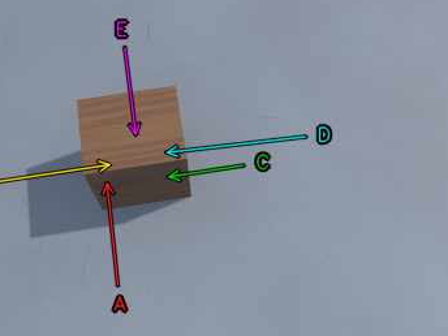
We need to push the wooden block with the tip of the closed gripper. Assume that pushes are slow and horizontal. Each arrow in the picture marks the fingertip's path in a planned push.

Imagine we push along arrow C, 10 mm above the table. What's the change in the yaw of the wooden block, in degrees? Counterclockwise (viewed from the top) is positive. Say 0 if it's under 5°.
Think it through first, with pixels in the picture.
The push goes from (243, 165) to (169, 176).
In the picture, it goes mostly left.
The center of mass is at (137, 151). Projected to the push's height, it's at (139, 158).
The push's line passes below the center of mass.
Pushing left, below the center of mass, turns it clockwise.
Answer: -39
